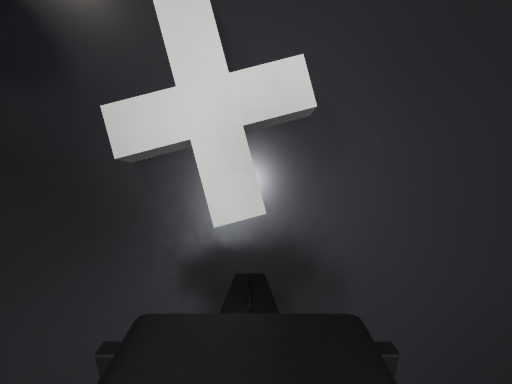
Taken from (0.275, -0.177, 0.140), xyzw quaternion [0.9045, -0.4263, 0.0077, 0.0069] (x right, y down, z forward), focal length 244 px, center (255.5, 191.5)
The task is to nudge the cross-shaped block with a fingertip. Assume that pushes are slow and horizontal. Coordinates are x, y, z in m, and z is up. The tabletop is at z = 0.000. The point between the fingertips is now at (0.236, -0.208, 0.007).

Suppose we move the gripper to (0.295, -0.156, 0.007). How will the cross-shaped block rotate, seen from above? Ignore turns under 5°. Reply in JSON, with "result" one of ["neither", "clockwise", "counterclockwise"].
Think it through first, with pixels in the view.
The push goes from (250, 281) to (245, 137).
In the view, it goes mostly up.
The center of mass is at (212, 111).
The push's line passes right of the center of mass.
Pushing up, right of the center of mass, turns it counterclockwise.
Answer: {"result": "counterclockwise"}

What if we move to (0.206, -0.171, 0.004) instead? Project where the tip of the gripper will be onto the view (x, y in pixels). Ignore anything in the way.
(164, 279)

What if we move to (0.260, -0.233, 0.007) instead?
(312, 276)

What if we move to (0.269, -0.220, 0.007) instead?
(305, 249)
